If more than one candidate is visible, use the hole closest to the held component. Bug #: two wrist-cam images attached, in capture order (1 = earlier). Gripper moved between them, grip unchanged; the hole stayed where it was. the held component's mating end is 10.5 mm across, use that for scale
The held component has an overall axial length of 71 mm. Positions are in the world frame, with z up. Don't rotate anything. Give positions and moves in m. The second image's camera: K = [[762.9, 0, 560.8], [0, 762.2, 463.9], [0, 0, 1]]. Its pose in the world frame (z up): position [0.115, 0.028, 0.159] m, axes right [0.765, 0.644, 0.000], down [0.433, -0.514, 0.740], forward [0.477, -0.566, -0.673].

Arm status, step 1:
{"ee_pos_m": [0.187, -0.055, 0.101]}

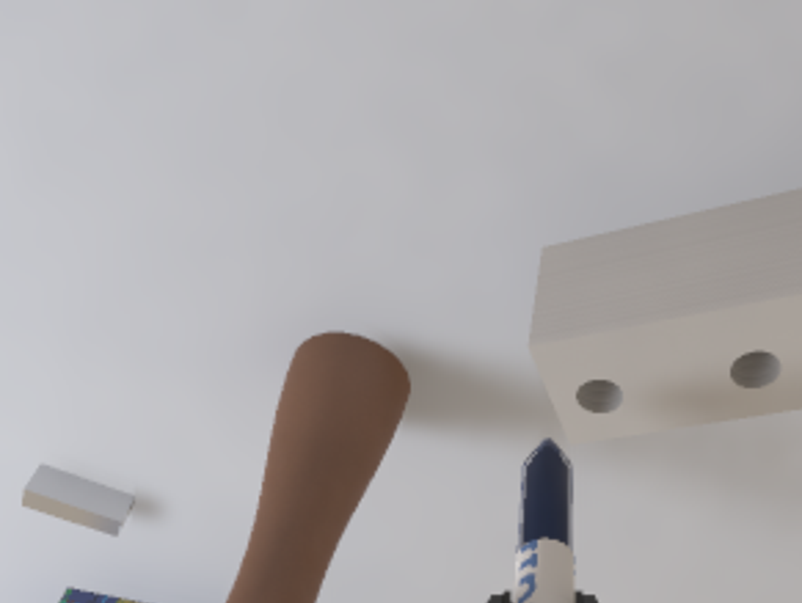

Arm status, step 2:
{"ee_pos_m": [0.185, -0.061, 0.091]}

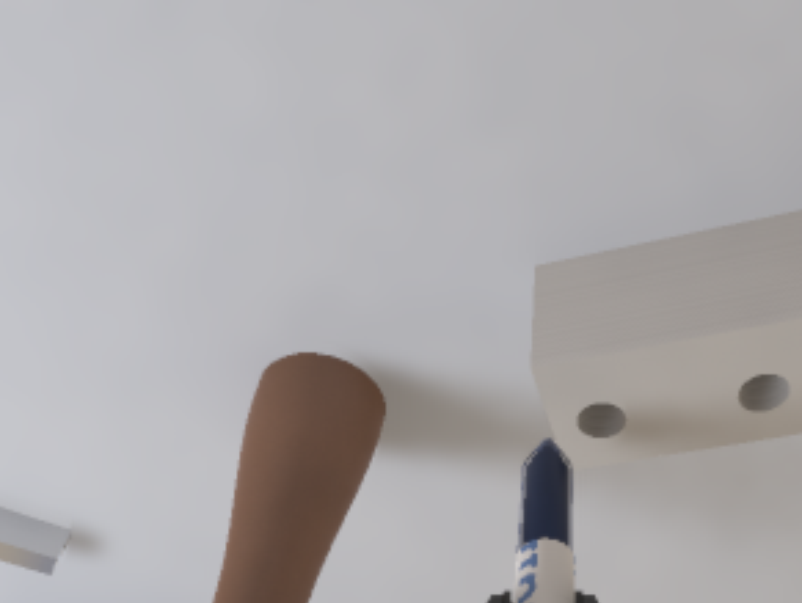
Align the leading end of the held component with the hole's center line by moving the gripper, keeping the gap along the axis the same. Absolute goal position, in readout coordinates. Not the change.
[0.194, -0.053, 0.091]
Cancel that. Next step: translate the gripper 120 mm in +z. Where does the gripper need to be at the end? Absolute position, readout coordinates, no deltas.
[0.185, -0.061, 0.211]
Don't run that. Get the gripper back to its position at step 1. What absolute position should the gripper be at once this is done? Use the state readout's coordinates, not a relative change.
[0.187, -0.055, 0.101]
